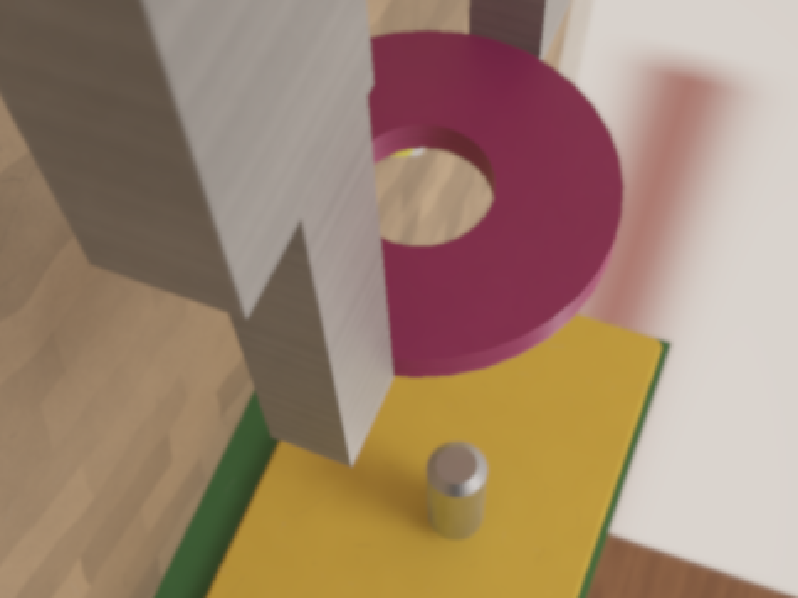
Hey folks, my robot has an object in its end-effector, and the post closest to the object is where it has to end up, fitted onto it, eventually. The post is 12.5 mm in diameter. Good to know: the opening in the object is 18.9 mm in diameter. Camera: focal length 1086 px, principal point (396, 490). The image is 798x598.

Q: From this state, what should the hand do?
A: Move the object 5.4 mm to the right. Then slide it straight on.
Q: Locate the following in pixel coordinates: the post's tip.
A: (456, 465)
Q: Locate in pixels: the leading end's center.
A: (421, 206)
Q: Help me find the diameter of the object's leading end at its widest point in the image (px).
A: 388 px
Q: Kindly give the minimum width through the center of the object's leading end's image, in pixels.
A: 320 px
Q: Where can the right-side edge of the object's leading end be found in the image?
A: (617, 203)
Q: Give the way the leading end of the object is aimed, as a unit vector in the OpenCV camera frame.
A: [0.04, 0.38, 0.92]
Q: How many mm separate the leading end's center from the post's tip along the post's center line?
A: 84.4 mm
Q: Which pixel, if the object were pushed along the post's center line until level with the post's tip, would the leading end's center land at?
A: (430, 462)
